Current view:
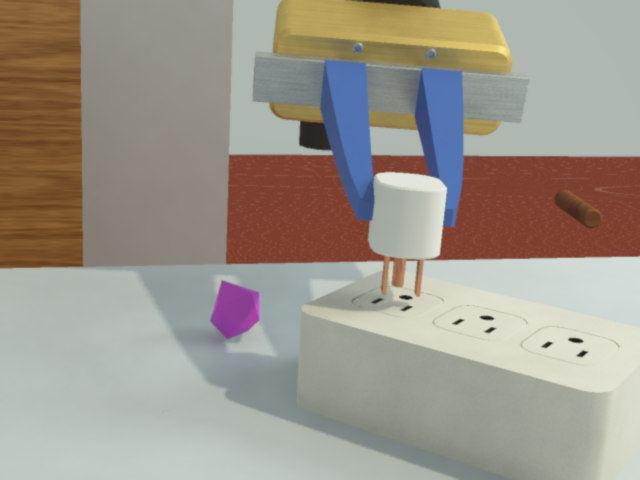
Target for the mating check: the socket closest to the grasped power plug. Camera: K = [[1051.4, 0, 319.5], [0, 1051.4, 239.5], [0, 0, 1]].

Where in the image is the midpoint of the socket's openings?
(398, 301)
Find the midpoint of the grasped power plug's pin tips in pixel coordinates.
(398, 290)
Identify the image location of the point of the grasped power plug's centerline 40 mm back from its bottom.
(409, 187)
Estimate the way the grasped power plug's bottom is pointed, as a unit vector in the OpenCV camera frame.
[-0.08, 0.97, 0.21]
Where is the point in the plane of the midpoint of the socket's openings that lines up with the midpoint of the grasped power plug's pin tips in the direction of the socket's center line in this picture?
(398, 301)
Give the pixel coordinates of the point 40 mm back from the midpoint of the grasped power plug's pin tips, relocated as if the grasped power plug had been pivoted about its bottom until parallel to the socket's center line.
(406, 188)
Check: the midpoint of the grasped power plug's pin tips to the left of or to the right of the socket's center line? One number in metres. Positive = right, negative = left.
-0.0002
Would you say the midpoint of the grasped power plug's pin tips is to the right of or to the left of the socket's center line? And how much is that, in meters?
left, 0.0002 m
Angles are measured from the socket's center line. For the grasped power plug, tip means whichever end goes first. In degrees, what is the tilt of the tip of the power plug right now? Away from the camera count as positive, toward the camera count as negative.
-4°
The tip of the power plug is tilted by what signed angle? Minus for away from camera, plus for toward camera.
+4°
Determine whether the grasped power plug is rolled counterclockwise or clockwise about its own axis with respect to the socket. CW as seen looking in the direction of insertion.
counterclockwise
